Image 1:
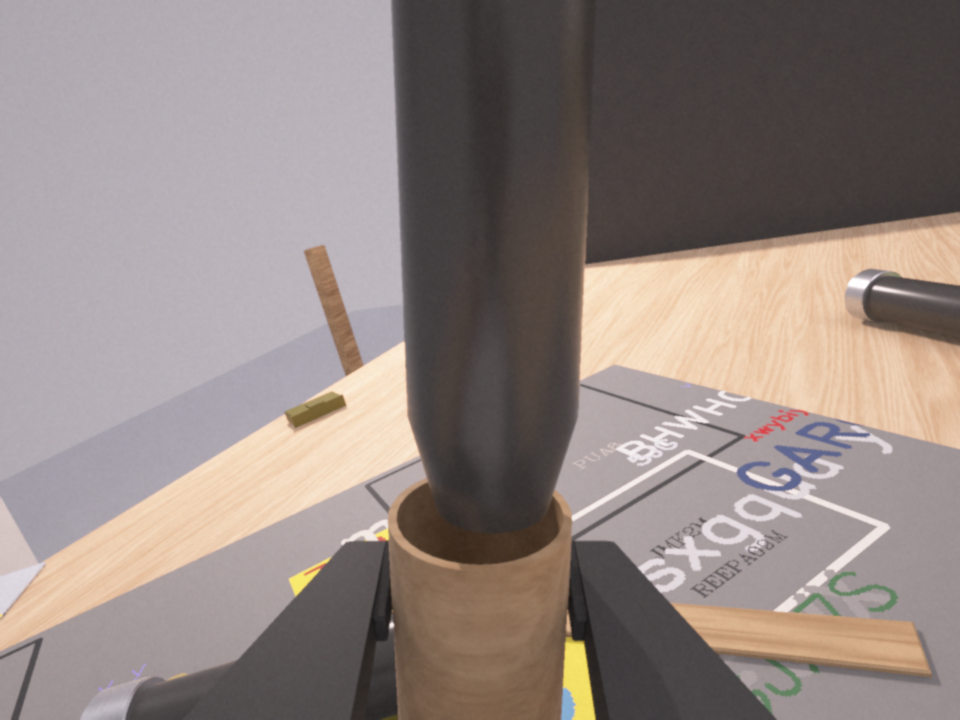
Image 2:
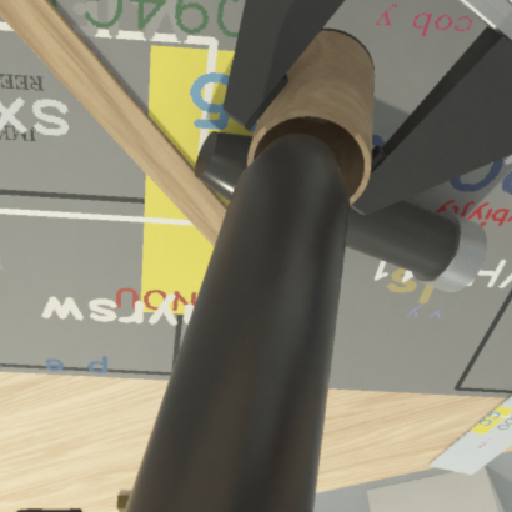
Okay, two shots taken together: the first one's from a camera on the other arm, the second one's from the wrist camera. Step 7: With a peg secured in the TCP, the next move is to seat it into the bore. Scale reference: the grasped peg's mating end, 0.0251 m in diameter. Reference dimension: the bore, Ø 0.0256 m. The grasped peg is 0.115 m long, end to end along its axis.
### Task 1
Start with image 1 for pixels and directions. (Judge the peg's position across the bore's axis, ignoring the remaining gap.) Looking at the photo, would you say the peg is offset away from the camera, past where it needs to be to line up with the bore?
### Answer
Yes

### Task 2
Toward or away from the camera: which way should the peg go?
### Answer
Toward the camera

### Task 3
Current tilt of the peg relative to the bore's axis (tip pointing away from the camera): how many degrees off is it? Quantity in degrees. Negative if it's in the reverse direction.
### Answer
-2

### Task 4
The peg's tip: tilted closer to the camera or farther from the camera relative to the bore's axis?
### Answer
Closer

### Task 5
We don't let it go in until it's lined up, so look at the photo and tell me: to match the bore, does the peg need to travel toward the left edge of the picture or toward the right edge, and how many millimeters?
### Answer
Toward the left edge, 1.9 mm

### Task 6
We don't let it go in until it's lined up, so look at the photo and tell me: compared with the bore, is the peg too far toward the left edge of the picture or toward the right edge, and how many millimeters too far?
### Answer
Toward the right edge, 1.9 mm
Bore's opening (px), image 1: [479, 512]
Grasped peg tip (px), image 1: [492, 502]
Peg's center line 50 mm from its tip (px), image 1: [492, 161]
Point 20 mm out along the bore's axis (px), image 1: [479, 390]
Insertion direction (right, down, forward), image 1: [0.00, 0.95, 0.30]
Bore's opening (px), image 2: [307, 166]
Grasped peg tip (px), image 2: [298, 166]
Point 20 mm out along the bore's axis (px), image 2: [299, 215]
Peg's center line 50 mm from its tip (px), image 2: [265, 315]
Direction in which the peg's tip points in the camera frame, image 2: [0.23, -0.63, 0.74]
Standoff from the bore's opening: 1.3 mm
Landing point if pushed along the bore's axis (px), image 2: [299, 164]
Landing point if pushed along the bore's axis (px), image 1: [492, 509]
